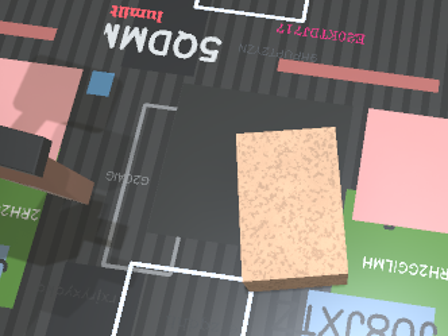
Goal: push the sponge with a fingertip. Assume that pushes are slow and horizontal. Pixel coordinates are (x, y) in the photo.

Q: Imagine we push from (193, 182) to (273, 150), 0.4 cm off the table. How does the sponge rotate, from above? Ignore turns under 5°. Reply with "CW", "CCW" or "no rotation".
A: CW
